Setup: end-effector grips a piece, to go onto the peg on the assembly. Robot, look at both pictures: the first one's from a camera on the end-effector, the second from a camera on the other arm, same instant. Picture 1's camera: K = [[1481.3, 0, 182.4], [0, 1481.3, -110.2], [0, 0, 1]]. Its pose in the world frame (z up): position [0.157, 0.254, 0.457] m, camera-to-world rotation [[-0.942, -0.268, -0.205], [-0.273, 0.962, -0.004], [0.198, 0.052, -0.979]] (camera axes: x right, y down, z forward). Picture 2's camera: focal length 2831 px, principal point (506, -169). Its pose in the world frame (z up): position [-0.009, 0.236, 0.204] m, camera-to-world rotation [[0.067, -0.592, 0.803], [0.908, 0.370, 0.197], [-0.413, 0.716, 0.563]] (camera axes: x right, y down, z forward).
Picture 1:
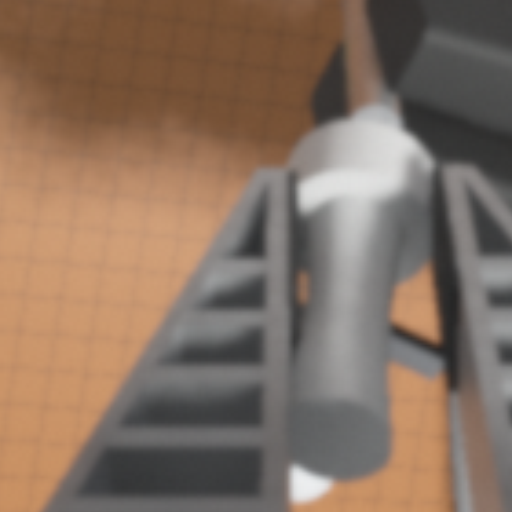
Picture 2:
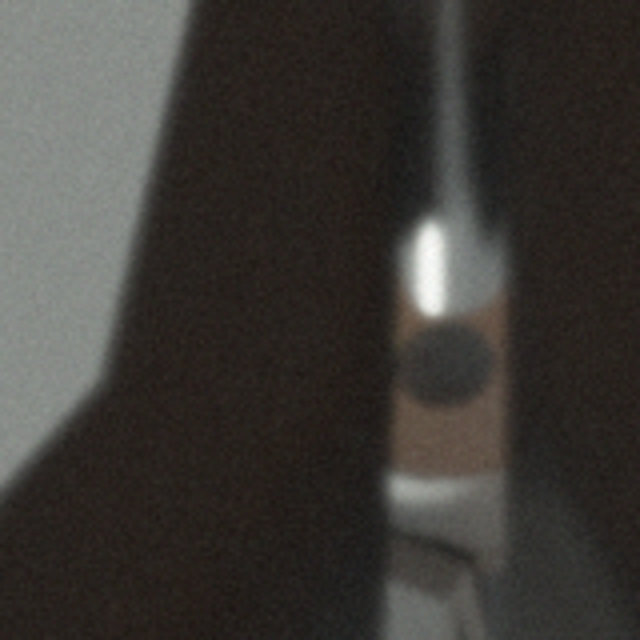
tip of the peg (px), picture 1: (375, 127)
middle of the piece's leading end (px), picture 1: (361, 179)
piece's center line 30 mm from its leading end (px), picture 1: (337, 412)
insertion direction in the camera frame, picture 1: [0.07, -0.39, 0.92]
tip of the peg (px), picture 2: (453, 272)
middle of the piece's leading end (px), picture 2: (445, 364)
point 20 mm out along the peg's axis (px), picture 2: (456, 476)
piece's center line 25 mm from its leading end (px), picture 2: (495, 567)
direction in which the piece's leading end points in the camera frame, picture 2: [-0.11, -0.66, -0.74]
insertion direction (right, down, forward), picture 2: [0.00, -0.71, -0.71]
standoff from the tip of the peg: 12.2 mm
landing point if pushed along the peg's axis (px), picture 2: (443, 234)
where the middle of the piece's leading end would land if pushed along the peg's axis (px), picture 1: (356, 114)

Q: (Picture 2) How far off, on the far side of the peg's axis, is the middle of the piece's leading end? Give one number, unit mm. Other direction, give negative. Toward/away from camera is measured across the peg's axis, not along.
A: 2.5

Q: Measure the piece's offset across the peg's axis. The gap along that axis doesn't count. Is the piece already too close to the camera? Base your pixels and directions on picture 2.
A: No

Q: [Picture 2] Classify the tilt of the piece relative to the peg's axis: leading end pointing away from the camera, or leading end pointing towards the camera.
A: towards

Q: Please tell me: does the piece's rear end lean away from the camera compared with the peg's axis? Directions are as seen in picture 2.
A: yes

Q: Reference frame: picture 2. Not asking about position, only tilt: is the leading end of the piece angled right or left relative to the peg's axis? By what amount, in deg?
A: left, 6.8°

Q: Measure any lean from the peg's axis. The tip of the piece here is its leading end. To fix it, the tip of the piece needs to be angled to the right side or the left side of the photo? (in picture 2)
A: It needs to be angled to the right side.

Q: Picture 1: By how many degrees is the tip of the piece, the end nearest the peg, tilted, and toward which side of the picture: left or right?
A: 6.3° to the right

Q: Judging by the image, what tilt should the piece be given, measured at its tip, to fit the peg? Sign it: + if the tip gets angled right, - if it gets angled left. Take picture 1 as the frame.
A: -6.3°
